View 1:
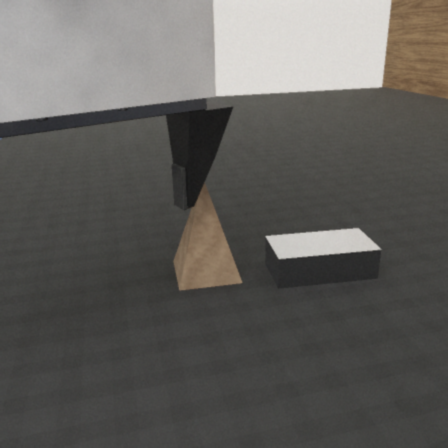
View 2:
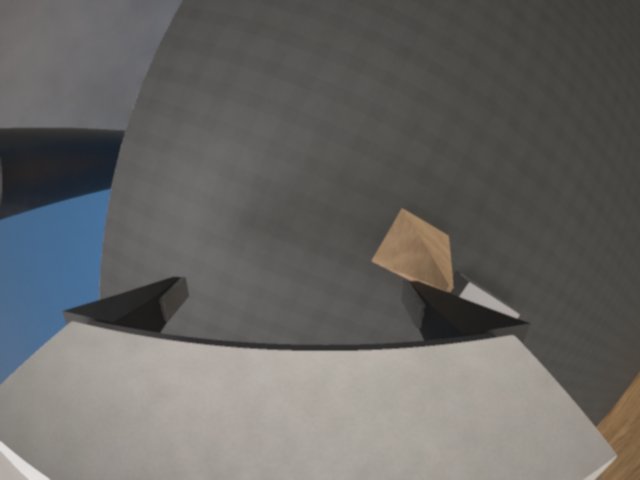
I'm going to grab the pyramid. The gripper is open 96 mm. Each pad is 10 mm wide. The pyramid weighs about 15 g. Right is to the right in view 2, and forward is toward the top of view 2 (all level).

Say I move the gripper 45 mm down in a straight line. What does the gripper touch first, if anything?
The pyramid
